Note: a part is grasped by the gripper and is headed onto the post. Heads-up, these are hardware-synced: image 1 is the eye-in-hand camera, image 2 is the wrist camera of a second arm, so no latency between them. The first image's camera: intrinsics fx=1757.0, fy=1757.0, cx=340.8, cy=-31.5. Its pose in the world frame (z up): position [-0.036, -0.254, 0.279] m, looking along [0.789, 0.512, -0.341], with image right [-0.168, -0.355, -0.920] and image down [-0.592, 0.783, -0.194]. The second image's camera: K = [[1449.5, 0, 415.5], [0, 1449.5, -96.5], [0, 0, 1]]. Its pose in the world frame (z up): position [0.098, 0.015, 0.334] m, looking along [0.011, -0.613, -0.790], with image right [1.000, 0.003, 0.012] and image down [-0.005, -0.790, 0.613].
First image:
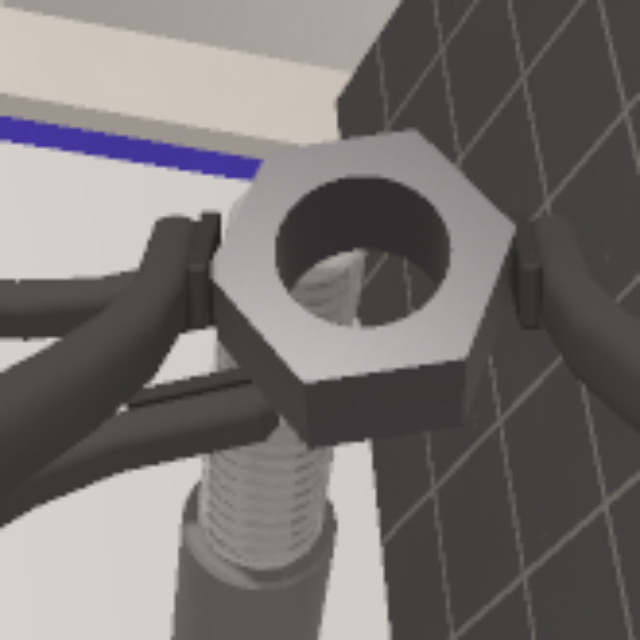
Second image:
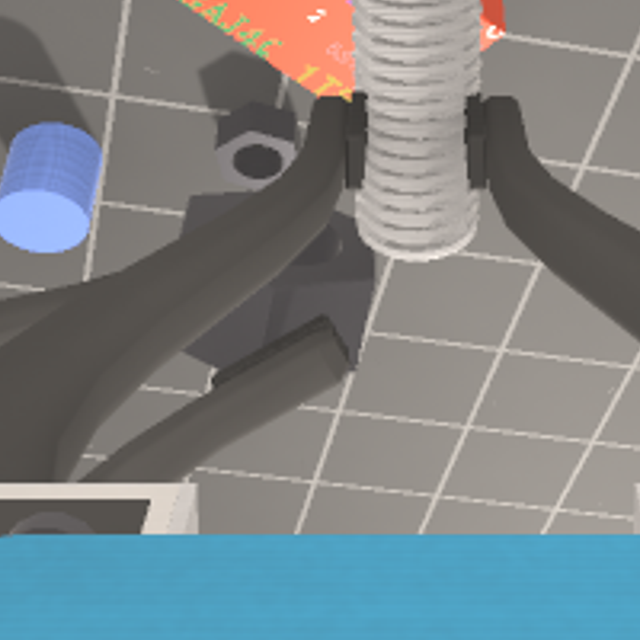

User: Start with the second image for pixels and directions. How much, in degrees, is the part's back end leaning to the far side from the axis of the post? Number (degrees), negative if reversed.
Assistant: -9
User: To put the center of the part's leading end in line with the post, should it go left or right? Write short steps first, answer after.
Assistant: Leading end at [280, 234], post at [417, 226]
Gap along the axis ≈ 3.9 mm
Pushed straight on, it lands at [279, 209]
Its miss has a component of 137.5 px left
Scale that way ≈ 7.73 px/mm
Offset = 137.5 / 7.73 = 17.8 mm
So: Right
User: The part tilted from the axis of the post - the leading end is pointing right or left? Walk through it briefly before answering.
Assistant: Leading end at [280, 234]
10 mm back along its center line: [266, 302]
If it were straight, that would be at [282, 296]
The difference has a component of 15.8 px left
At about 7.5 px/mm, that's 15.8 / 7.5 = 2.1 mm
Its back end leans asin(2.1 / 10) = 12° that way, so its leading end points right
So: Right
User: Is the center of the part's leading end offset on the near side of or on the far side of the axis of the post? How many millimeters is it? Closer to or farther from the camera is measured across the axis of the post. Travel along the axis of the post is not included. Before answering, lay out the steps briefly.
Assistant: The second image: leading end at [280, 234], post at [417, 226]
The first image: leading end at [365, 321], post at [297, 224]
Let g be the gap along the axis, d the offset away from the second image's camera, and s the offset to the right in the second image
s ≈ -17.8 mm
In the second image it looks 1.1 mm out along the axis: 0.81 g - 0.58 d - 0.03 s = 1.1
In the first image it looks 7.9 mm across the axis (right is positive): 0.98 d - 0.19 s = 7.9
Solving: g = 4.0 mm, d = 4.6 mm
So: Far side, 4.6 mm
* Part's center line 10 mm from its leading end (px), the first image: [363, 269]
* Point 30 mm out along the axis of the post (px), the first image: [325, 6]
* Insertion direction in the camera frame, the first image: [-0.11, 0.81, 0.58]
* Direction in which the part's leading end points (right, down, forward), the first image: [0.03, 0.65, 0.76]
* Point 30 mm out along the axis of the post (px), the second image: [416, 409]
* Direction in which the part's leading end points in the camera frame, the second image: [0.20, -0.95, -0.22]
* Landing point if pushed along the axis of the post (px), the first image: [360, 348]
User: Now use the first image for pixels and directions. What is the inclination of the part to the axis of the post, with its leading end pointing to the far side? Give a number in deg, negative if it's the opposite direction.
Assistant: 14
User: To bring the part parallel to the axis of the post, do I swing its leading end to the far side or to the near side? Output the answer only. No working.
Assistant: Near side
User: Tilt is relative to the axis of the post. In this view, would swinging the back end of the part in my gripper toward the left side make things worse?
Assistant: Yes
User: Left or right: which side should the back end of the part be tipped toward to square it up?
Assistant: Right
